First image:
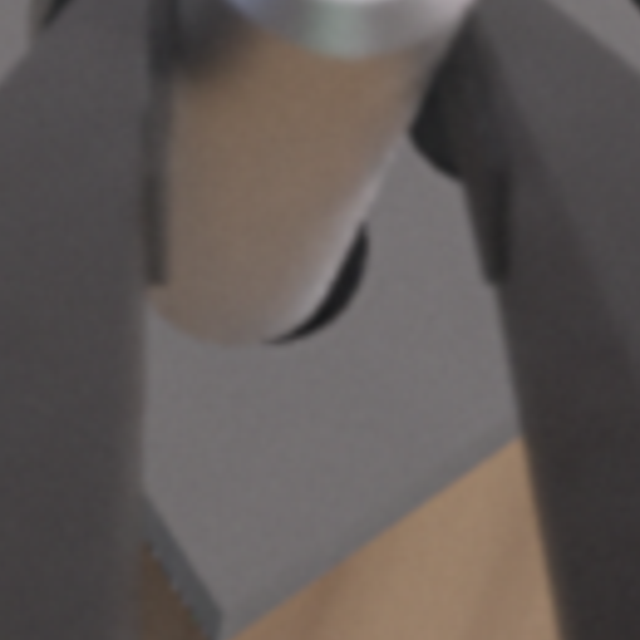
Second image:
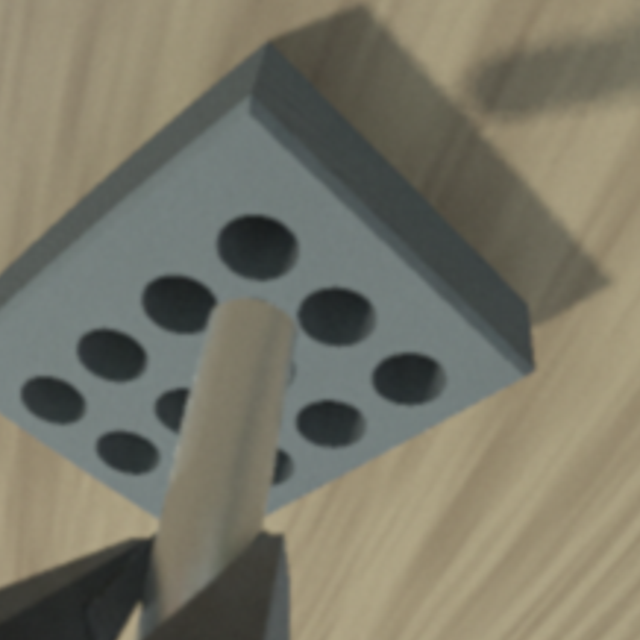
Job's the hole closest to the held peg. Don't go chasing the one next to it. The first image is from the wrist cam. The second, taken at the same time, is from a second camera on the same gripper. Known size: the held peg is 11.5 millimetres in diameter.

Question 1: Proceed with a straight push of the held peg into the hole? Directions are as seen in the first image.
No. Tilt the held peg's tail end 4.5° left and 7.1° down in the image, pivoting on its tip. Shift the held peg 3 mm right and 3 mm up in the image. Then push it straight in.
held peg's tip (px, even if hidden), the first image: (229, 251)
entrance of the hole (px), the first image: (270, 244)
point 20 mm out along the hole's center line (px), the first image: (282, 190)
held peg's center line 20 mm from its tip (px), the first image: (268, 140)
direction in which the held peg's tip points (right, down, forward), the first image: [-0.08, 0.43, 0.90]
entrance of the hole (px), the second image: (257, 248)
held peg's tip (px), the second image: (255, 318)
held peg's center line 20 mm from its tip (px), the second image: (226, 449)
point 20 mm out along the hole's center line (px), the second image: (238, 343)
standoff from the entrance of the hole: 19 mm
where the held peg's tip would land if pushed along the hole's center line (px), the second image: (273, 228)
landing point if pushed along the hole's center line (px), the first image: (224, 297)

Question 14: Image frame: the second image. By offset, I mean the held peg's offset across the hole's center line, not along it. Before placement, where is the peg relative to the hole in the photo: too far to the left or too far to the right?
It's too far to the right.

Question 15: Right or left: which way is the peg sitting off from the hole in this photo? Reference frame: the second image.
right

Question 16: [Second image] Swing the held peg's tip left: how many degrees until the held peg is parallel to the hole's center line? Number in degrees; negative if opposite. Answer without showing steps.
1.8

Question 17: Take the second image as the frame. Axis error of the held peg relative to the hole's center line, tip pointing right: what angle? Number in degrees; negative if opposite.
1.8
